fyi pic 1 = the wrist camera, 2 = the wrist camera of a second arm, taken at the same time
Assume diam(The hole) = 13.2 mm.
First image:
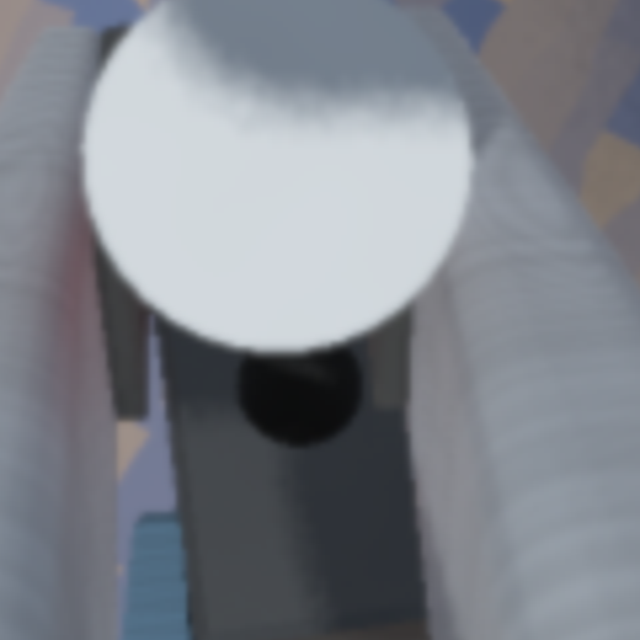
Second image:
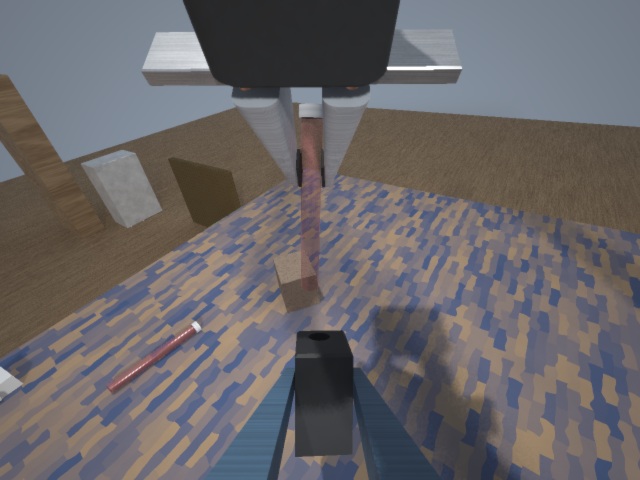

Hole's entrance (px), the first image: (299, 385)
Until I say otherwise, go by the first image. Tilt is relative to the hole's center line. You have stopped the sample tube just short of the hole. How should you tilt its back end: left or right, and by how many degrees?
Left, 3°
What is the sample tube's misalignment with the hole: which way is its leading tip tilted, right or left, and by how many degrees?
Left, 3 degrees
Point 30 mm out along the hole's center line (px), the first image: (302, 300)
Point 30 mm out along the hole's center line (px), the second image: (319, 288)
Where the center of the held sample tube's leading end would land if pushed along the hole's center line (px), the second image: (309, 334)
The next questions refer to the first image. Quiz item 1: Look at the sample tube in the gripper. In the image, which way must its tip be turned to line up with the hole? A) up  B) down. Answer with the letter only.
B
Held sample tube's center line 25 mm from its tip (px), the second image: (310, 249)
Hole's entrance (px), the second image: (319, 336)
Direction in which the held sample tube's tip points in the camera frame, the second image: [-0.03, 0.94, 0.35]
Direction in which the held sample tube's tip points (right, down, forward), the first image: [-0.02, 0.21, 0.98]
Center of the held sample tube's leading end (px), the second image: (309, 287)
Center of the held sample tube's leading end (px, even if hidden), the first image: (228, 269)
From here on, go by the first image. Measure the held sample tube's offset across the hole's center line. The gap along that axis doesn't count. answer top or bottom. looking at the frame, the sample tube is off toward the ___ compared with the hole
top
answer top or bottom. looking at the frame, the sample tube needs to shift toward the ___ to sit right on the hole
bottom
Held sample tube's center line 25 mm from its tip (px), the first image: (234, 256)
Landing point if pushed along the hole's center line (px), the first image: (237, 359)
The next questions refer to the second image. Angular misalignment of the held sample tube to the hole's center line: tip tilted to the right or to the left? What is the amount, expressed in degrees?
1 degree left
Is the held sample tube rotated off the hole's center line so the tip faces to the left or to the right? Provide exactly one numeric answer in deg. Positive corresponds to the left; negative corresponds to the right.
1
